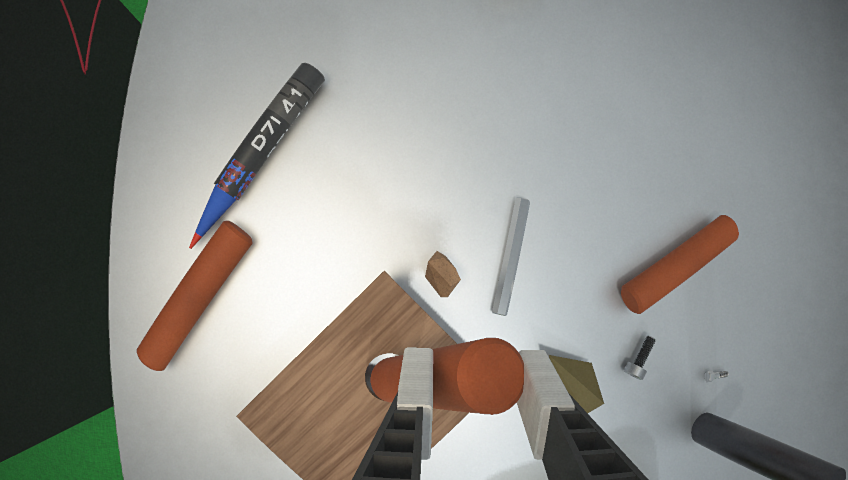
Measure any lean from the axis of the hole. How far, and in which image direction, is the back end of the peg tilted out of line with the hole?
15° to the right
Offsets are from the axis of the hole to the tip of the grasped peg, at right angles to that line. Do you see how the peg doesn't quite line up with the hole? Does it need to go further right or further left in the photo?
It needs to go further left.
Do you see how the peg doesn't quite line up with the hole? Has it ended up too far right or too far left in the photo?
It's ended up too far right.
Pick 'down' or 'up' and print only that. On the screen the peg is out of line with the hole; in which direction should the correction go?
down
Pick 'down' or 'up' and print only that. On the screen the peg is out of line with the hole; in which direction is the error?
up
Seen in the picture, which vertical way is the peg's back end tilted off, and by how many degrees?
Up, 13°
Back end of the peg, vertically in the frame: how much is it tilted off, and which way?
13°, up
